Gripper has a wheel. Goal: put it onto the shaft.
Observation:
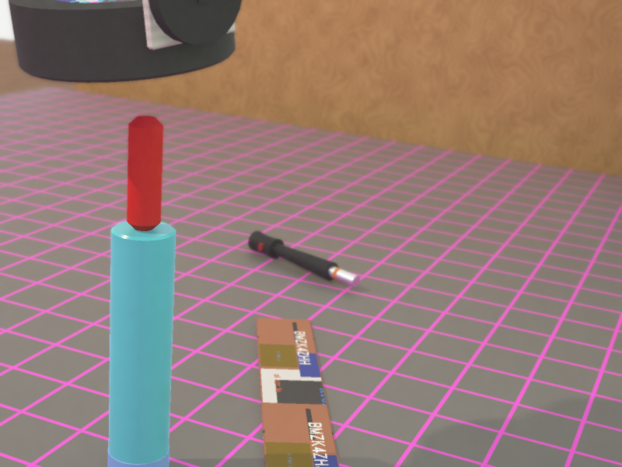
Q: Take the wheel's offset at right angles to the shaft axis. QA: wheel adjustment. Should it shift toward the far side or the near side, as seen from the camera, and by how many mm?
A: Far side, 3 mm
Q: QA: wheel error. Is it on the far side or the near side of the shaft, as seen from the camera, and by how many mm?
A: Near side, 3 mm
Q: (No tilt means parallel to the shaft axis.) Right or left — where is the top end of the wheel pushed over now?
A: It is pushed over to the left.
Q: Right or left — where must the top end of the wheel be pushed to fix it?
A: It must be pushed to the right.
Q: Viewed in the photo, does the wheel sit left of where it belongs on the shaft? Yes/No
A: Yes
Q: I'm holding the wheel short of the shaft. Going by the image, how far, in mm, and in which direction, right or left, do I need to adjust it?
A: 4 mm, right
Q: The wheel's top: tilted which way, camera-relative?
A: Toward the camera.
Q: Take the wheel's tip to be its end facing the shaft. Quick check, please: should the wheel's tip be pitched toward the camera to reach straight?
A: Yes
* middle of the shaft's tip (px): (146, 117)
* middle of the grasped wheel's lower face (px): (129, 57)
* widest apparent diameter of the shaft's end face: 19 px
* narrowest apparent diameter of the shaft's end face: 4 px
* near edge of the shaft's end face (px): (146, 119)
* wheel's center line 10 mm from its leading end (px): (124, 11)
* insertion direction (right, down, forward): [-0.07, 0.95, 0.30]
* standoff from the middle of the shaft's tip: 0.014 m
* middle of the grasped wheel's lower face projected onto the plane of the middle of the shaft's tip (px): (128, 118)
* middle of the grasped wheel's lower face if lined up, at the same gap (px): (147, 57)
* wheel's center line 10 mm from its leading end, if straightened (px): (130, 11)
